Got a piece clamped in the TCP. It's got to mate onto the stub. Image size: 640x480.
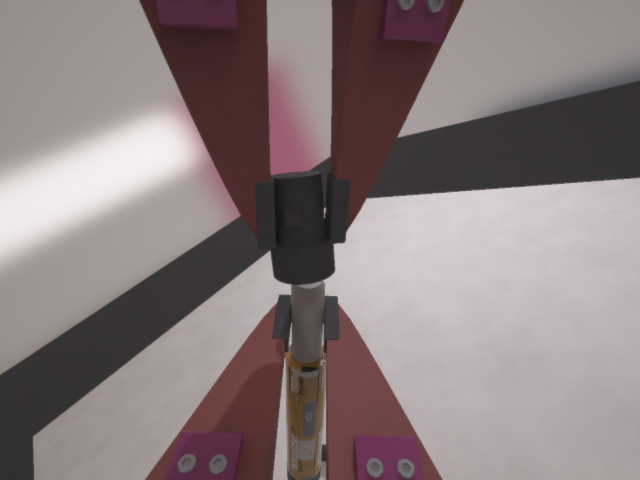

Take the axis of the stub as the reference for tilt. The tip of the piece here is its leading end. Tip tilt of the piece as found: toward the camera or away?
As found, the tip is tilted 10.6° toward the camera.

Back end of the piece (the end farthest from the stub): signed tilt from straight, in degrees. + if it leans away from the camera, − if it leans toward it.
10.6°

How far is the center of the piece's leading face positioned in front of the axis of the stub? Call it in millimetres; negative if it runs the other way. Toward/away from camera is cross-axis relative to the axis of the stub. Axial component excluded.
6.1

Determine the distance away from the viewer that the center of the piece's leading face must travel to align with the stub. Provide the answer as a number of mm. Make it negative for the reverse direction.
6.1

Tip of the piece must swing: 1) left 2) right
1

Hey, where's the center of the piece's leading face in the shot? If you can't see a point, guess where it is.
[304, 271]

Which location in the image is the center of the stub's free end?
[308, 280]

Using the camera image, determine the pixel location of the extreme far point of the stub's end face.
[308, 273]

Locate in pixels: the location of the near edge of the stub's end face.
[308, 288]

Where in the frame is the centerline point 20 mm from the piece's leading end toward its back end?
[299, 222]

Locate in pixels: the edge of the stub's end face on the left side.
[295, 280]

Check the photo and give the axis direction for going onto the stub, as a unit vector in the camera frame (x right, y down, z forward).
[-0.04, 0.88, 0.47]

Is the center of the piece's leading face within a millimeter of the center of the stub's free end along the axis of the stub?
No

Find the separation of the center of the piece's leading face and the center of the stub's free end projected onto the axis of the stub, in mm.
8.6

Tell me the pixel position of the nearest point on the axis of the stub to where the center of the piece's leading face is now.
[308, 263]

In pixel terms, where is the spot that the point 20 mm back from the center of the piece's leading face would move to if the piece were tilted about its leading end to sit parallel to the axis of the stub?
[305, 226]

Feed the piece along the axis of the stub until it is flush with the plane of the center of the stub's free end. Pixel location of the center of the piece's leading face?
[304, 289]
